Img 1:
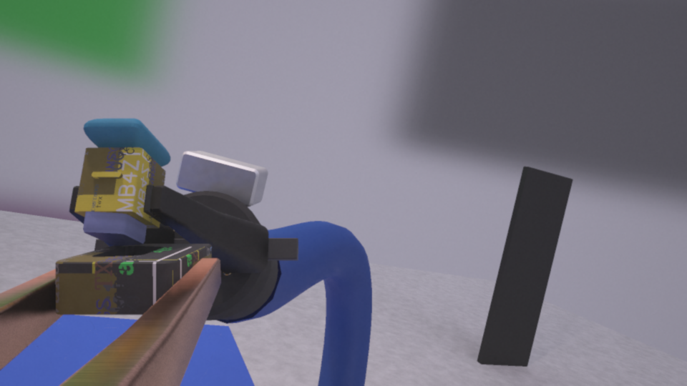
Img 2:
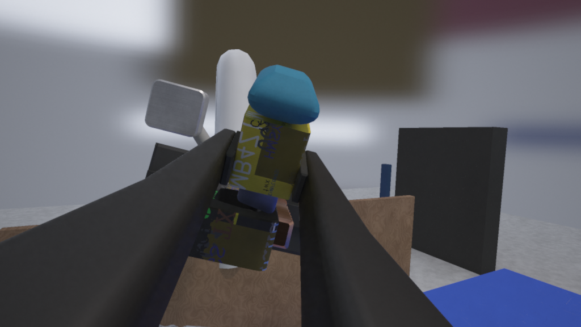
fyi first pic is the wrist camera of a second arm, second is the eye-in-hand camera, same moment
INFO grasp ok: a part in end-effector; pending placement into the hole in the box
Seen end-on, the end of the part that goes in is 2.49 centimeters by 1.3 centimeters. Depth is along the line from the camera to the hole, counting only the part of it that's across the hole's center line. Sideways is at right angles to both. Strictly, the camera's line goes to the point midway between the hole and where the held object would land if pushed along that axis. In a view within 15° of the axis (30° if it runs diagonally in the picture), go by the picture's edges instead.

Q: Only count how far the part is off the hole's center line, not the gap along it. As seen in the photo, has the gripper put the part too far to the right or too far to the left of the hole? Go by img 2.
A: It has put it too far to the right.

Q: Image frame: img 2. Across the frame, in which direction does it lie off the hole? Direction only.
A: right

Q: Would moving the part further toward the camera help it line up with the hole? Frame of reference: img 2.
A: No

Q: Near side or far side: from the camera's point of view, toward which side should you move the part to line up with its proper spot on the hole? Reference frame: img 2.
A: Far side

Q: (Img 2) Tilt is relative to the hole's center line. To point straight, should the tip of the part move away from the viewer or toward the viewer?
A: toward

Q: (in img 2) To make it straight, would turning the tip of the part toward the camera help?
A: Yes

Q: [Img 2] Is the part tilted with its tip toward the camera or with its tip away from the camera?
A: It's tilted 19° with its tip away from the camera.
